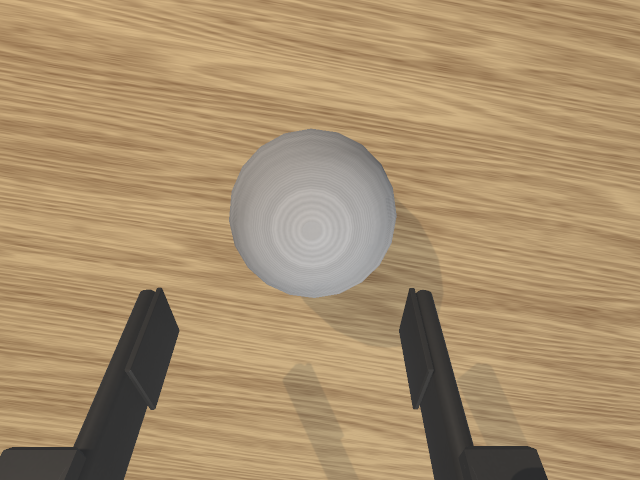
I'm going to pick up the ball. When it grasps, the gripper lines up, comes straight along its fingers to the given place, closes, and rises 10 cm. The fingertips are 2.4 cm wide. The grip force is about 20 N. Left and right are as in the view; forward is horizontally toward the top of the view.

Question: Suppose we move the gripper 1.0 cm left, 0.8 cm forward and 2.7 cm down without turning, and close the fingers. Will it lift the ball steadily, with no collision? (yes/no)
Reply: no
